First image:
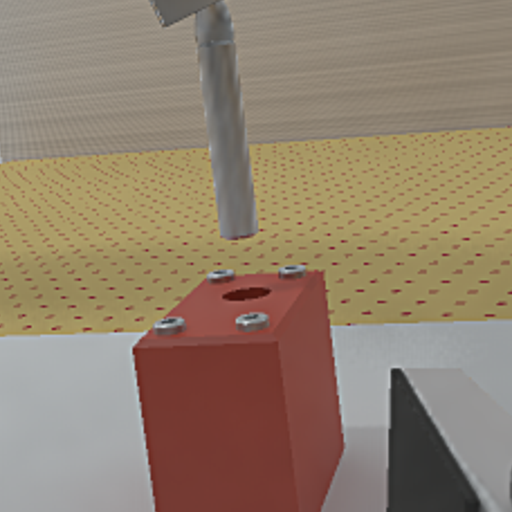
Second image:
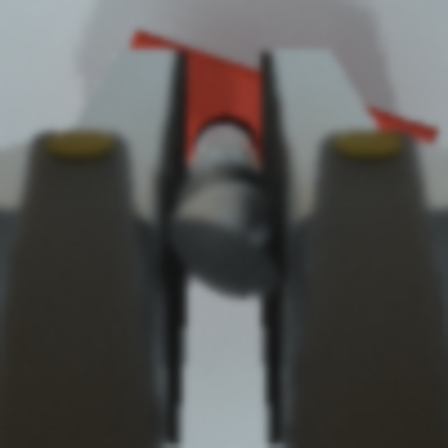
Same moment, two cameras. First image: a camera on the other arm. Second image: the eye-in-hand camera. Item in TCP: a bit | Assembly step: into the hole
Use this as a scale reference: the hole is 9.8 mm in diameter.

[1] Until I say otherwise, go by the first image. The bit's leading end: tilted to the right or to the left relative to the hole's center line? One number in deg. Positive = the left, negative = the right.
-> 0
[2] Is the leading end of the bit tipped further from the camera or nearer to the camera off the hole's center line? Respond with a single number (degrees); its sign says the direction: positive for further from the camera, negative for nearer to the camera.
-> 0
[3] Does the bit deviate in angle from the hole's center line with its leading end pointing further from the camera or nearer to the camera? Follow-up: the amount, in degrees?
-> 0 degrees
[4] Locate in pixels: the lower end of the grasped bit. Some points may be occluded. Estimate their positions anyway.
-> x=240, y=236
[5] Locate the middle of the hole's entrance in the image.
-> x=246, y=294
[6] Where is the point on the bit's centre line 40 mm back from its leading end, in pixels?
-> x=214, y=31
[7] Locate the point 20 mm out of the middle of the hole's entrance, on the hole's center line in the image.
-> x=233, y=193
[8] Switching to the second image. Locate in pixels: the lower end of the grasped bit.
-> x=223, y=152
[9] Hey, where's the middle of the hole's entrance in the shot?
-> x=226, y=147
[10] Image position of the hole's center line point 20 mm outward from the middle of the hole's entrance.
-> x=226, y=159
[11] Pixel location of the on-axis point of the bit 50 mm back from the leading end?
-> x=223, y=193
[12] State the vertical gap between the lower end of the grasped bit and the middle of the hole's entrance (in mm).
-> 11 mm
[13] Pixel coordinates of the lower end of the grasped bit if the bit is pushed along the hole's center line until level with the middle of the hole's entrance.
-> x=223, y=146
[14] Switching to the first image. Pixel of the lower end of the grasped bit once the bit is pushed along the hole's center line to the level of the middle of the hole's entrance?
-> x=247, y=293
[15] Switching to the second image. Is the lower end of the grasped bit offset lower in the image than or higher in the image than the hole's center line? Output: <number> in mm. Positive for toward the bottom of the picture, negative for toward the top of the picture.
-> 0
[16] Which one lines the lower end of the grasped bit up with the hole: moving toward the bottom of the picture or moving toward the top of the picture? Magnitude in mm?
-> 0 mm
